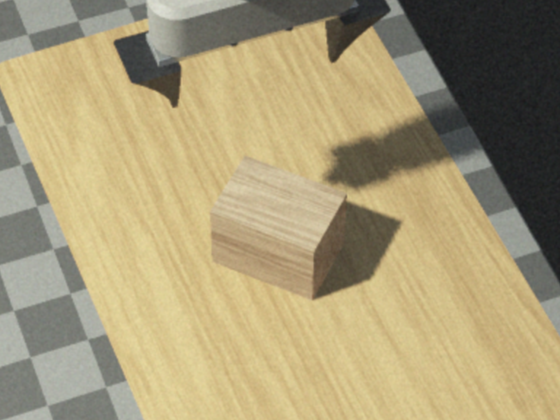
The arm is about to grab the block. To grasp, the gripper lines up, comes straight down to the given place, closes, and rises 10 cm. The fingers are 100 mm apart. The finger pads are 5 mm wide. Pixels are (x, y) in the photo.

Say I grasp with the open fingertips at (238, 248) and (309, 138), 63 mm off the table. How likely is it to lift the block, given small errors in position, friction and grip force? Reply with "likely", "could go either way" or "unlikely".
unlikely
